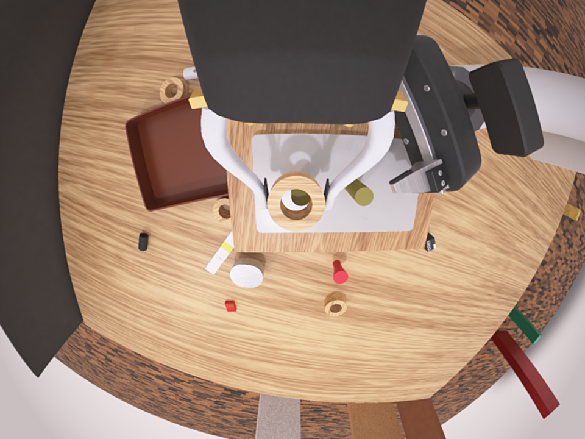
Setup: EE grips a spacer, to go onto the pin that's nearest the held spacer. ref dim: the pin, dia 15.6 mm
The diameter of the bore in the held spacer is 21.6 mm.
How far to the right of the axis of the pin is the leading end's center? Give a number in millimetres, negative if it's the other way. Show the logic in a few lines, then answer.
Leading end at (295, 196), pin at (301, 196)
Gap along the axis ≈ 5.4 mm
Pushed straight on, it lands at (295, 194)
Its miss has a component of 5.0 px to the left
Scale that way ≈ 1.3 px/mm
Offset = 5.0 / 1.3 = 3.8 mm
Answer: -3.8

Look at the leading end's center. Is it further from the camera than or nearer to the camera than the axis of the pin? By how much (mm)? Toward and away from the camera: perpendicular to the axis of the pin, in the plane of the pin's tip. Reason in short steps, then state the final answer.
Leading end at (295, 196), pin at (301, 196)
Gap along the axis ≈ 5.4 mm
Pushed straight on, it lands at (295, 194)
Its miss has a component of 2.0 px nearer to the camera
Scale that way ≈ 1.26 px/mm
Offset = 2.0 / 1.26 = 1.6 mm
Answer: nearer, 1.6 mm

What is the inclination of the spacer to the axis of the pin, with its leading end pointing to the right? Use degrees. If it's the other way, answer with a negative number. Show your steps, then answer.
Leading end at (295, 196)
20 mm back along its center line: (296, 204)
If it were straight, that would be at (296, 204)
The difference has a component of 0.0 px to the left
At about 1.51 px/mm, that's 0.0 / 1.51 = 0.0 mm
Its tail end leans asin(0.0 / 20) = 0° that way
Answer: 0

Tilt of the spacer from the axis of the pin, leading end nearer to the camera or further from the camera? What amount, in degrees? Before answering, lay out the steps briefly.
If it were straight, the spacer would be seen about 15° from end-on
It's seen about 15° from end-on
Its tail end leans 15 - 15 = 0°
Answer: 0°
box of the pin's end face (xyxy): [290, 186, 311, 206]
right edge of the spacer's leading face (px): (321, 194)
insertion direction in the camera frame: [0.00, -0.35, 0.94]
